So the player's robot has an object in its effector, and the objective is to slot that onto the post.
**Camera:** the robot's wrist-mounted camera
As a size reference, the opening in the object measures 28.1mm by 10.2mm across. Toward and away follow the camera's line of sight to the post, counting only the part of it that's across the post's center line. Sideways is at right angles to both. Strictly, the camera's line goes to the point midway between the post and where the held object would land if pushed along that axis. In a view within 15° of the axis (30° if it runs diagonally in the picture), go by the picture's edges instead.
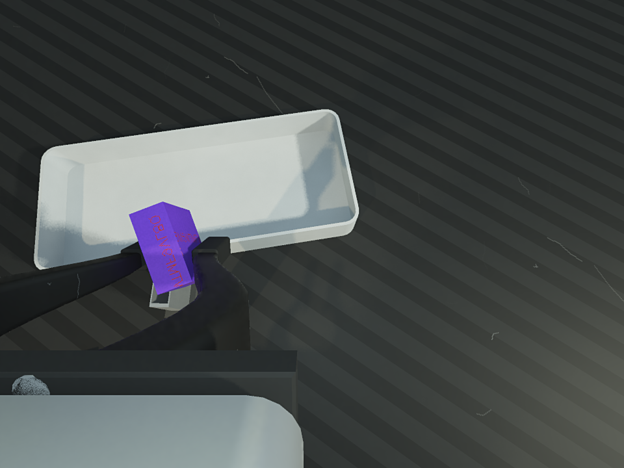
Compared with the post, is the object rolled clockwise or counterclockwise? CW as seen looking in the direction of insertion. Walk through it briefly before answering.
Across its leading end, its midline runs from (175, 215) to (200, 281)
Matched to the post, that would run from (189, 213) to (186, 283)
So it's rolled about 22° counterclockwise
Answer: counterclockwise
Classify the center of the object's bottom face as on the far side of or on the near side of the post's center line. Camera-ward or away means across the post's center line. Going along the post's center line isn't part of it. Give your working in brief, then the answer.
Leading end at (187, 248), post at (163, 277)
Gap along the axis ≈ 7.3 mm
Pushed straight on, it lands at (193, 252)
Its miss has a component of 12.4 px to the near side
Scale that way ≈ 2.07 px/mm
Offset = 12.4 / 2.07 = 6.0 mm
Answer: near side
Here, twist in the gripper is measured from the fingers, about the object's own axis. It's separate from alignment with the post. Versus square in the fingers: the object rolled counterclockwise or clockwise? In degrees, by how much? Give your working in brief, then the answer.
Across its leading end, its midline runs from (175, 215) to (200, 281)
Square in the fingers, that would run from (188, 213) to (187, 283)
So it's rolled about 21° counterclockwise
Answer: 21° counterclockwise
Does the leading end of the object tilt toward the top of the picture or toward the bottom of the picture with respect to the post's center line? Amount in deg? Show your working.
Leading end at (187, 248)
20 mm back along its center line: (168, 247)
If it were straight, that would be at (169, 235)
The difference has a component of 11.4 px toward the bottom of the picture
At about 2.66 px/mm, that's 11.4 / 2.66 = 4.3 mm
Its rear end leans asin(4.3 / 20) = 12° that way, so its leading end points toward the top of the picture
Answer: 12° up
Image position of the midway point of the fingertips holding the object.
(188, 245)
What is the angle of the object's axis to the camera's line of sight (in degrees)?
20
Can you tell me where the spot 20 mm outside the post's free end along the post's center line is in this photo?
(142, 269)
